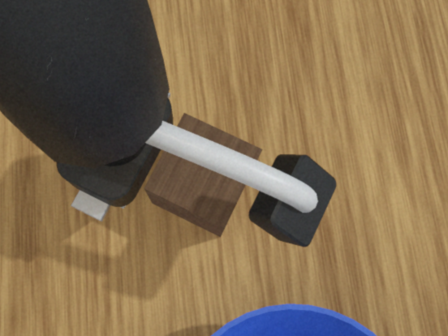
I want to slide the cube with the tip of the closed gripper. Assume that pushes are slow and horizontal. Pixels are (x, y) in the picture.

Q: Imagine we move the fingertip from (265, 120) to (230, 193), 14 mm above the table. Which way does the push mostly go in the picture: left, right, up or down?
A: down

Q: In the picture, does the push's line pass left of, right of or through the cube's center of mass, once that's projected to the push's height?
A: Right of it

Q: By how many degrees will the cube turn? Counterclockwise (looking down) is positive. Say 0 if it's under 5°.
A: -35
